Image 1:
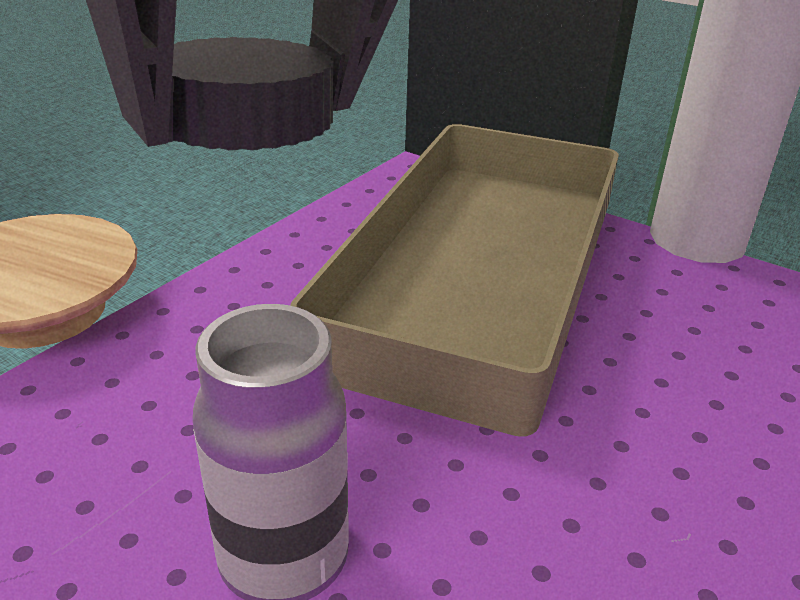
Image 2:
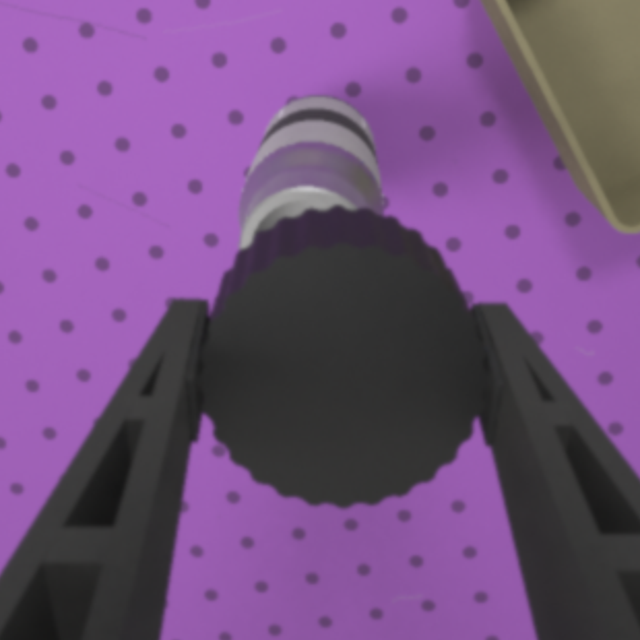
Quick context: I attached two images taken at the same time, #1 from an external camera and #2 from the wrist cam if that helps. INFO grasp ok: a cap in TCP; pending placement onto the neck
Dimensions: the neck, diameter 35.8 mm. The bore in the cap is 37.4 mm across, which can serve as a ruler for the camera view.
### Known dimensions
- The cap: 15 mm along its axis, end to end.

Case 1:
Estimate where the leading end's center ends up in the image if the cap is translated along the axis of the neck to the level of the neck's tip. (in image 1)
[261, 304]
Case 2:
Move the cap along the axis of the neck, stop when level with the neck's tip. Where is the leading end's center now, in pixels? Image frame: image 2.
[339, 199]
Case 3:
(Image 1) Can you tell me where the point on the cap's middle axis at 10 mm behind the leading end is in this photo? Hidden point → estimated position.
[242, 78]
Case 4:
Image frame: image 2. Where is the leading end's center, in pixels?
[338, 325]
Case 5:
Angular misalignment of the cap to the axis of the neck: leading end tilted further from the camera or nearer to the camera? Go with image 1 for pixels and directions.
nearer
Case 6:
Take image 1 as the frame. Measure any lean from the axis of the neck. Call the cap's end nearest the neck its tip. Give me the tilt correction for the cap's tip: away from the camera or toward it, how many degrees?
Away from the camera, 3°
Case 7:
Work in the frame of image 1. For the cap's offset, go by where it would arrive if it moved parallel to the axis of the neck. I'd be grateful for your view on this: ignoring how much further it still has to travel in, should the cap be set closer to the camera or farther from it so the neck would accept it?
closer
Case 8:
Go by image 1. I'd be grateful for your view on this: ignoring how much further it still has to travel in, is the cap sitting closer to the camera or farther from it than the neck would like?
farther
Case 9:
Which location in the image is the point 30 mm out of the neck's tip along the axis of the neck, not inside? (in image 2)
[299, 319]
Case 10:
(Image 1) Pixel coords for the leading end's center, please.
[244, 119]
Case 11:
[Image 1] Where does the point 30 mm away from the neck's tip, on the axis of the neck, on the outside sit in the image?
[255, 243]
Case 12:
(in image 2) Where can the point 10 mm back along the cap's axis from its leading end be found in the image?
[341, 361]
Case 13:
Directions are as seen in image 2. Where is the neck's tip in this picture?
[306, 253]
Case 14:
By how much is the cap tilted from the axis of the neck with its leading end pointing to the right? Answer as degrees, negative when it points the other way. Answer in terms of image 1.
-2
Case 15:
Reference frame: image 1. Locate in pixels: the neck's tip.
[264, 340]
